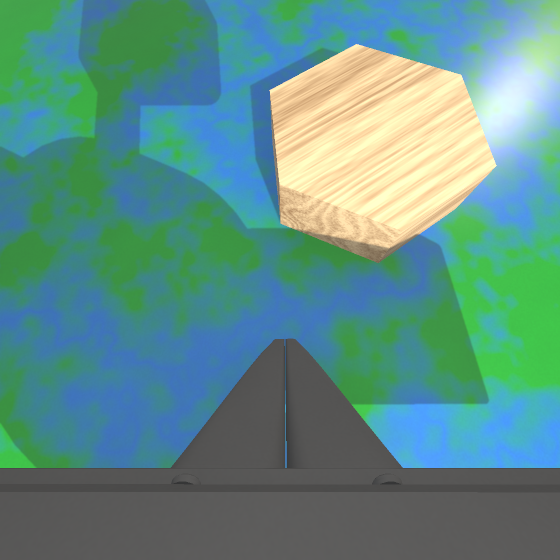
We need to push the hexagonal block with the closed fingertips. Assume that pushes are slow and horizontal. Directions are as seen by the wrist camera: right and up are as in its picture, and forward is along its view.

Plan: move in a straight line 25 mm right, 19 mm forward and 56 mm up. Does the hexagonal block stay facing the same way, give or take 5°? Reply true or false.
true
